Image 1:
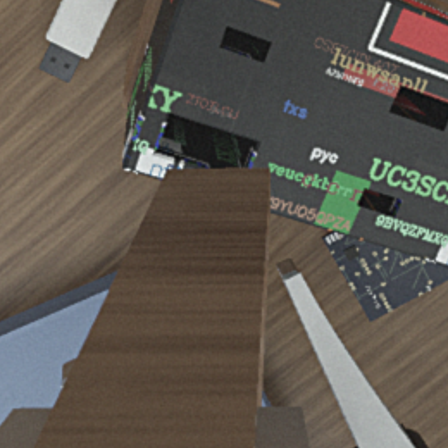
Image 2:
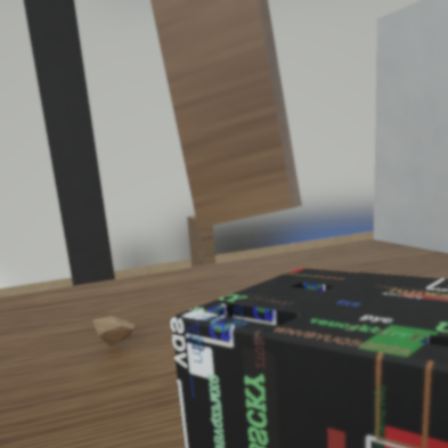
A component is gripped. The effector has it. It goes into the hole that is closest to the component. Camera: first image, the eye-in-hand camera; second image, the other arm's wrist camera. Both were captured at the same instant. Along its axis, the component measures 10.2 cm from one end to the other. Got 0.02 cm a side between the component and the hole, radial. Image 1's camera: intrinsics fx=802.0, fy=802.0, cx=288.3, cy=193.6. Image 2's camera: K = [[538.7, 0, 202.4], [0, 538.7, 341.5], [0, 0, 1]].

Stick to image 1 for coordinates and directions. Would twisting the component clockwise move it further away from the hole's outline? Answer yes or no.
No
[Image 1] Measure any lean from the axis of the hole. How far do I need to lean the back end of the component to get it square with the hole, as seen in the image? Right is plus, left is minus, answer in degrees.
8.0°
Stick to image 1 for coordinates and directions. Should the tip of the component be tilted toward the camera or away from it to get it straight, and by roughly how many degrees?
Toward the camera, 5.2°
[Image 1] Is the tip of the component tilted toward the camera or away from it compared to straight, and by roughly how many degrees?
Away from the camera, 5.2°
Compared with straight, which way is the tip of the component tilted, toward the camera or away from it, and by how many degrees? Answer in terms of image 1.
Away from the camera, 5.2°
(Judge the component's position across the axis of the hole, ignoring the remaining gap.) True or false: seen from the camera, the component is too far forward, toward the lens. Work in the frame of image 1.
False
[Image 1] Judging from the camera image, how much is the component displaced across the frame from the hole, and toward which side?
0.7 mm toward the right
